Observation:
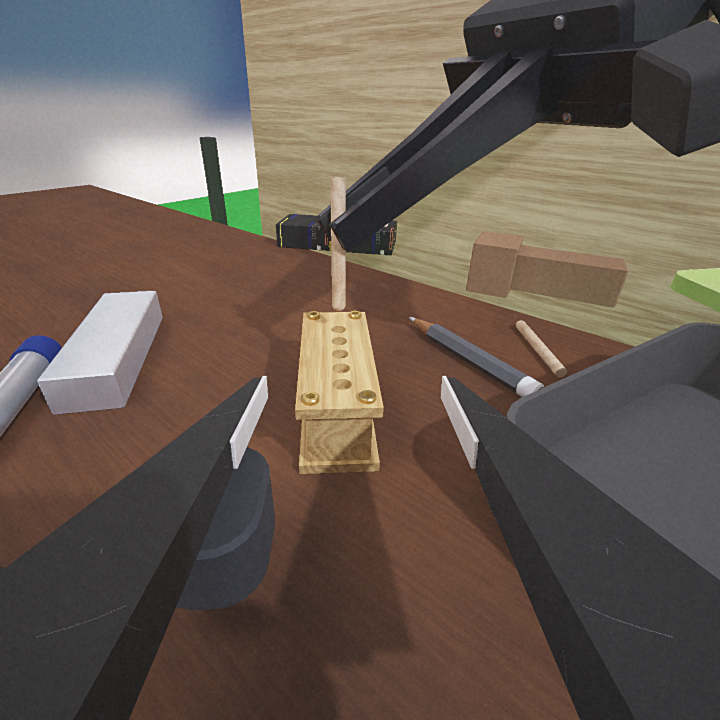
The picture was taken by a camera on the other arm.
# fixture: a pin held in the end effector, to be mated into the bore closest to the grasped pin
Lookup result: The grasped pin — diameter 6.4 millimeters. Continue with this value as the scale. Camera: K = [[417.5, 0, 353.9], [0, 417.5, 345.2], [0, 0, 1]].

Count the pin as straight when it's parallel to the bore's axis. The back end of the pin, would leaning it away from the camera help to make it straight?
No
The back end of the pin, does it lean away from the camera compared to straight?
Yes
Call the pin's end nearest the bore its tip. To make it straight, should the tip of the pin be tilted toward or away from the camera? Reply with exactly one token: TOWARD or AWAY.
AWAY
